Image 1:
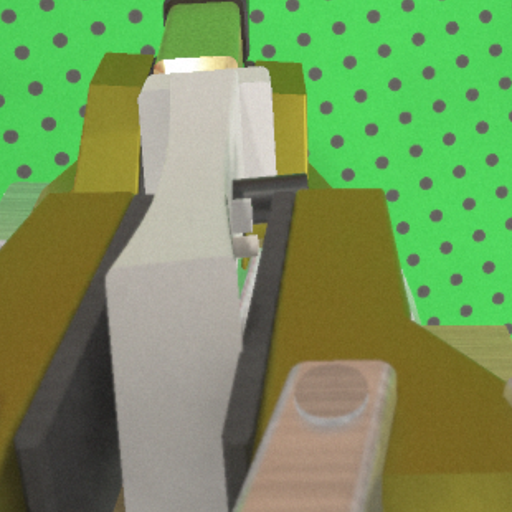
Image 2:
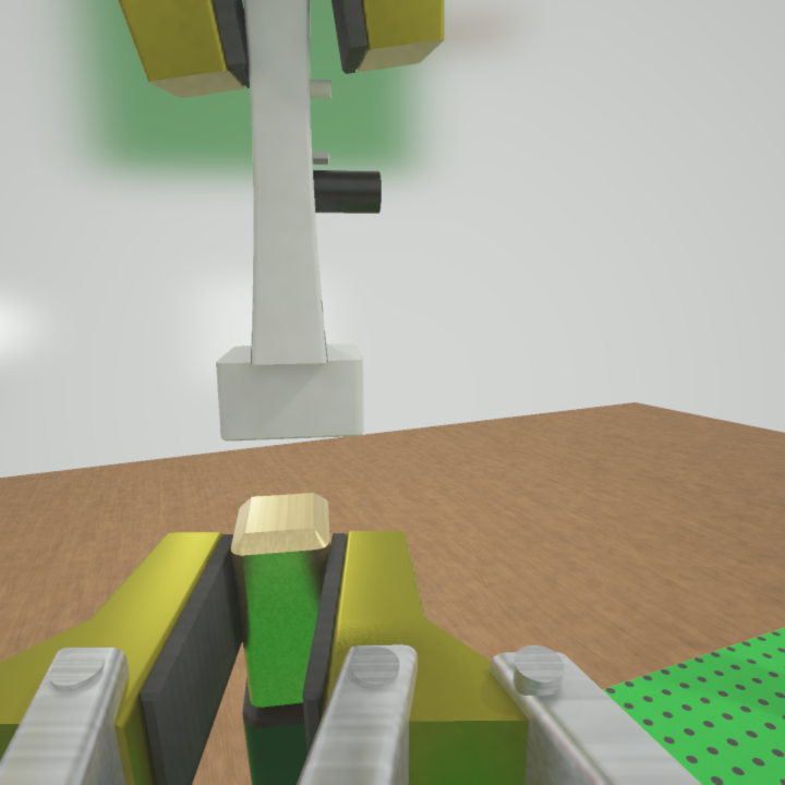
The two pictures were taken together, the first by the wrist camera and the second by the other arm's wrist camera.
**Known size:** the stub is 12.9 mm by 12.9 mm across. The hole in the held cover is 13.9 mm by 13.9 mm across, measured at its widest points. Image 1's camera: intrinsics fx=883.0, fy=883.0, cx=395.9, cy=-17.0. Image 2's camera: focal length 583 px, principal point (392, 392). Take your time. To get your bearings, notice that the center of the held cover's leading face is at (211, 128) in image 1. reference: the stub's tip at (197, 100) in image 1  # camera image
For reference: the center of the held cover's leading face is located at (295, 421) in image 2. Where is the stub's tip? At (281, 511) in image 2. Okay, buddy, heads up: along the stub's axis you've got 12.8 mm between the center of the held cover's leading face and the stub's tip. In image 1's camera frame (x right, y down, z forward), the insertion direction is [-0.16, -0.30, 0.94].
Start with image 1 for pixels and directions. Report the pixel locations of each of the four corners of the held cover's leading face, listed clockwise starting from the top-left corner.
(144, 74), (268, 65), (275, 180), (154, 192)

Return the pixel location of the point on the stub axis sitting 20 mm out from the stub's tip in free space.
(189, 163)

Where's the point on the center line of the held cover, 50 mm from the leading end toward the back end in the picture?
(193, 295)

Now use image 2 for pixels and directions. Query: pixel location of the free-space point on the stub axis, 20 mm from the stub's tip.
(269, 375)

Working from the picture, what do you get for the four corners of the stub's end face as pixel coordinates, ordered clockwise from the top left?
(251, 496), (314, 492), (314, 528), (244, 533)

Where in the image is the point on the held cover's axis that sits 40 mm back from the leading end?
(283, 98)

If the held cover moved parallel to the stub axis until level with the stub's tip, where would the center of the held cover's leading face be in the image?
(301, 504)

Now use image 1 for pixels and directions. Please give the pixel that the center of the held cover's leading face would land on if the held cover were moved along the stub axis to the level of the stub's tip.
(214, 91)

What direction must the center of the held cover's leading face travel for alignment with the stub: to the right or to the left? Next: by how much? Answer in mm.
Left, 2 mm

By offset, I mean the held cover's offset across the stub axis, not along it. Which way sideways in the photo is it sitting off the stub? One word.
right

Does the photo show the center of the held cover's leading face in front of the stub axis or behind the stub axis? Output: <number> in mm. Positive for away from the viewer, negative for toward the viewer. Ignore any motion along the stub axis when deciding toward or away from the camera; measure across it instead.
-2

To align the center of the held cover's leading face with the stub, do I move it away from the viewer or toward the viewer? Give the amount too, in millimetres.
Away, 2 mm

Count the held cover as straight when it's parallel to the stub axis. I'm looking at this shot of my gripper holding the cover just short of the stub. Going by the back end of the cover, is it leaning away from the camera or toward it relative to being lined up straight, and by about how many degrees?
Toward the camera, 10°

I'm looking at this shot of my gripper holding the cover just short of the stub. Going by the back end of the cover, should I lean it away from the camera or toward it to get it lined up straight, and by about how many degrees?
Away from the camera, 10°

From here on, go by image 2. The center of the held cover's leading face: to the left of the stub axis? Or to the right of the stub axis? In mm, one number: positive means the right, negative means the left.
+3
